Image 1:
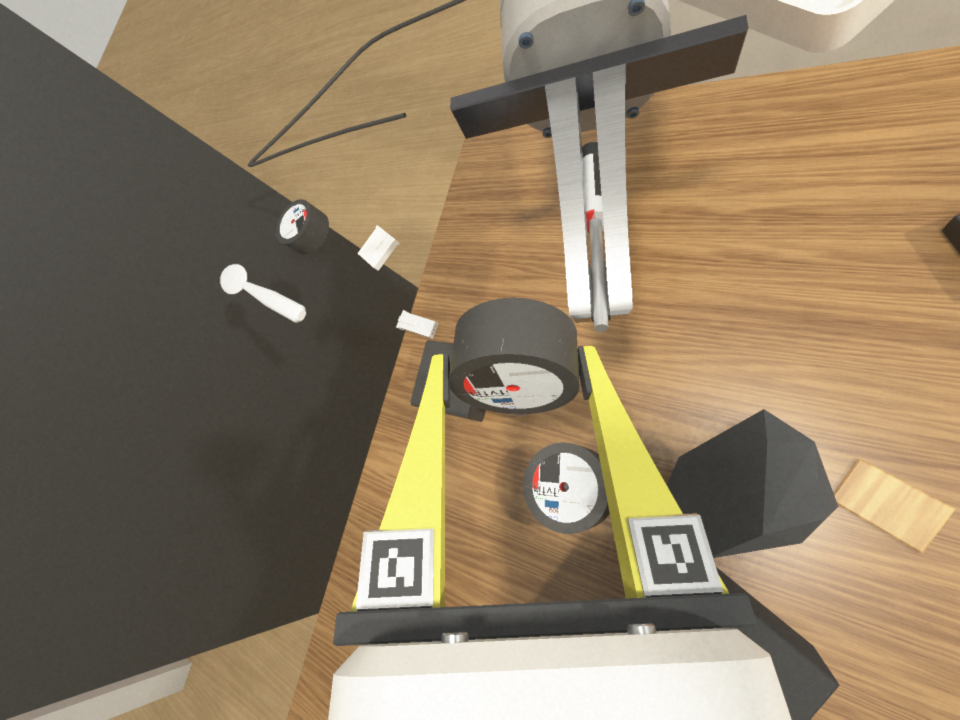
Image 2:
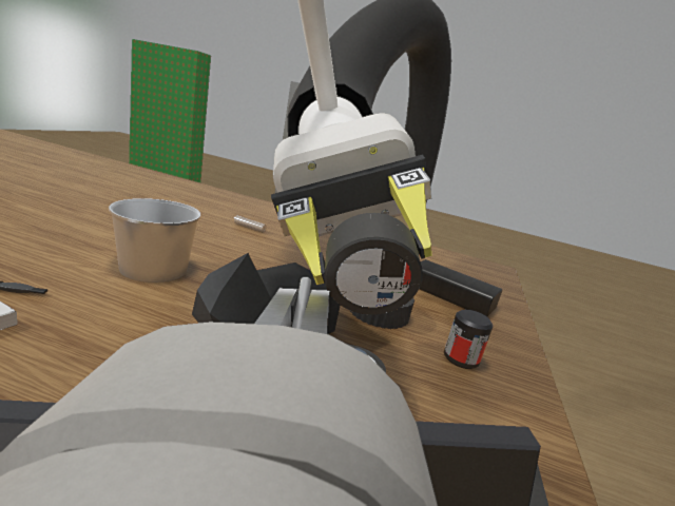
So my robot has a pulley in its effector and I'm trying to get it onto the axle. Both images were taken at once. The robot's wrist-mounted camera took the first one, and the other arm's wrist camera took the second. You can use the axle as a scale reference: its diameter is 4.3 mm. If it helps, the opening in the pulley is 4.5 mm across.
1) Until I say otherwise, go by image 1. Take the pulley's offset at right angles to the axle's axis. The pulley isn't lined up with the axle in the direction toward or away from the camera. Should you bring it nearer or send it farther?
Nearer
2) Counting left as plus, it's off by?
26.9 mm
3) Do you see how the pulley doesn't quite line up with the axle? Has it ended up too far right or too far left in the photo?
It's ended up too far left.
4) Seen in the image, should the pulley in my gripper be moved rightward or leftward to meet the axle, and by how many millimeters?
Rightward, 26.9 mm
